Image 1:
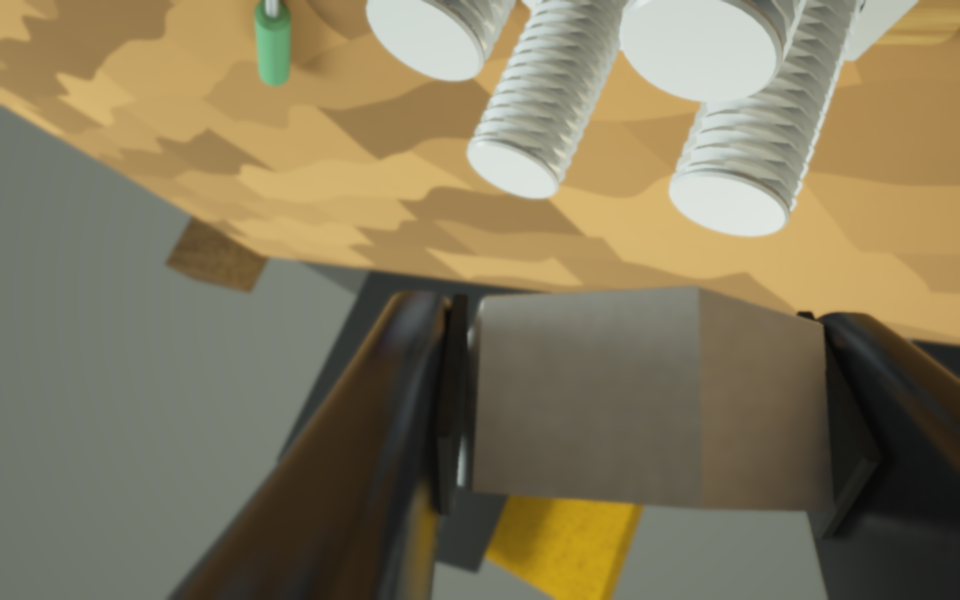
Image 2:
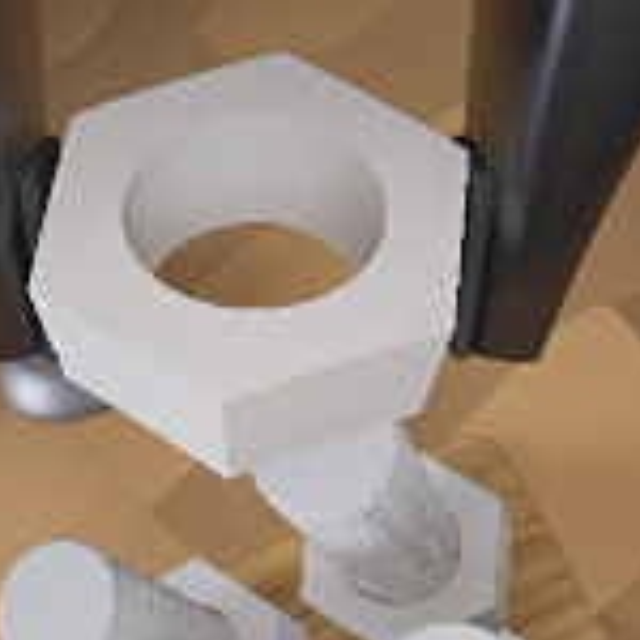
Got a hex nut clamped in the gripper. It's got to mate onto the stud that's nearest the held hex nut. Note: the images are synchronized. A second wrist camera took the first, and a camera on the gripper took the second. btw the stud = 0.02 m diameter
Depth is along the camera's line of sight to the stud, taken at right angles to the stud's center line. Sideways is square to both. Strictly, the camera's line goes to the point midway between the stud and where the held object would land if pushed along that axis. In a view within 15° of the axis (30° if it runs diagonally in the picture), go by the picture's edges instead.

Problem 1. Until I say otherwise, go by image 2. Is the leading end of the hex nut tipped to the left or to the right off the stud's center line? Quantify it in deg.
Left, 16 deg

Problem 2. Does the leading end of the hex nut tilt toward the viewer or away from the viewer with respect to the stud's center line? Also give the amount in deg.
Away, 12 deg
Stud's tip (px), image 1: (695, 53)
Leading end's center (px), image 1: (625, 328)
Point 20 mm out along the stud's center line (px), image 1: (638, 197)
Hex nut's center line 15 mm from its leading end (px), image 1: (625, 475)
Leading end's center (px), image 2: (254, 306)
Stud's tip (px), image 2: (323, 447)
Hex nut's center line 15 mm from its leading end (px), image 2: (254, 219)
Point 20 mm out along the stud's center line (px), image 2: (269, 380)
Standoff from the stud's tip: 34.8 mm
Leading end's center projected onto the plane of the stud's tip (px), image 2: (353, 440)
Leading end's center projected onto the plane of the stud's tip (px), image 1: (727, 61)
